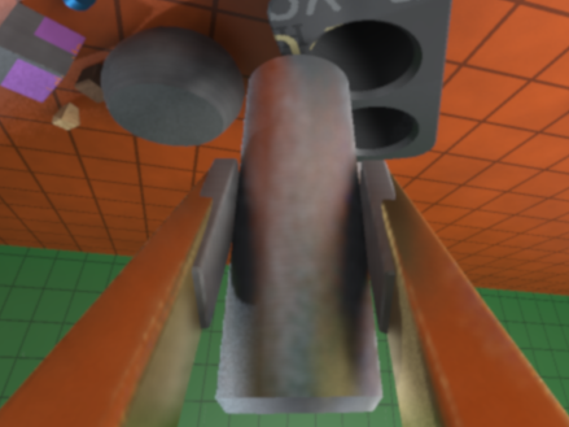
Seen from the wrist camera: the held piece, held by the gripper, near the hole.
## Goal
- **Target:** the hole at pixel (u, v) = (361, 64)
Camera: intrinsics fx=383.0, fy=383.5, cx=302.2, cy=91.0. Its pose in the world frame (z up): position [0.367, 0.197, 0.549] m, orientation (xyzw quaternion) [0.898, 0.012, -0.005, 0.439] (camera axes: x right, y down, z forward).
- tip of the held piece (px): (298, 84)
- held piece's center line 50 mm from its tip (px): (299, 250)
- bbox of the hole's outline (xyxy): [309, 25, 415, 96]
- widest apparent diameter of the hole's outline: 106 px
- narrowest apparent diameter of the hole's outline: 70 px
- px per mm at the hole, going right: 3.4
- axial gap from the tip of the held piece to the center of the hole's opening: 1.6 mm
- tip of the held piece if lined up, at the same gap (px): (361, 68)
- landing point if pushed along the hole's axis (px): (298, 80)

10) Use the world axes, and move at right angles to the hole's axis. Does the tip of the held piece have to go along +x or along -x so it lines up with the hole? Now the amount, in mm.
+x, 18.7 mm

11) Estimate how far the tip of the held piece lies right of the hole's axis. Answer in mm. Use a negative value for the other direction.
-19.4

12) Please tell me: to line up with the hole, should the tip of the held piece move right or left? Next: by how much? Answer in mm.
right, 19.4 mm

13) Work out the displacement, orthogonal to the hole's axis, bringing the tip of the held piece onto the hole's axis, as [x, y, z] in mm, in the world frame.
[18.7, 8.3, 0.0]

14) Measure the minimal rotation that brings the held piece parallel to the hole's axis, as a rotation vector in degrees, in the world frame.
[1, -2, 0]

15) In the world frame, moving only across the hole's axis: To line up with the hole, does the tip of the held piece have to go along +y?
yes

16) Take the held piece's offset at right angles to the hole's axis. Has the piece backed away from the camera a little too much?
Yes

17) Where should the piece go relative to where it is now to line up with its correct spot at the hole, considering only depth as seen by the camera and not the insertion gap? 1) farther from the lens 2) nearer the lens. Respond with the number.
2

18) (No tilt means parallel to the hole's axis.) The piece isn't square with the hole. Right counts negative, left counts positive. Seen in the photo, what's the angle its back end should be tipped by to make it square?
1.7°

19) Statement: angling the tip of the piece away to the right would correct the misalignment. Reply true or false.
true
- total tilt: 1.9°
